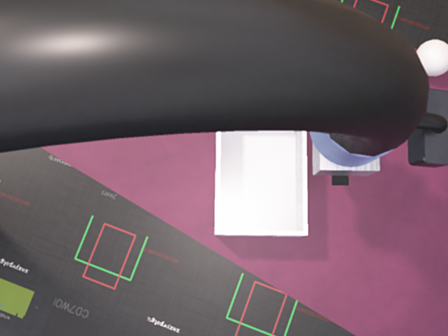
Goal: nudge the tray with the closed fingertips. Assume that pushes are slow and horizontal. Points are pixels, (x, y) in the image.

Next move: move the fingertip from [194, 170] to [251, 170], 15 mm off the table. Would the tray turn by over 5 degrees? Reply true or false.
false
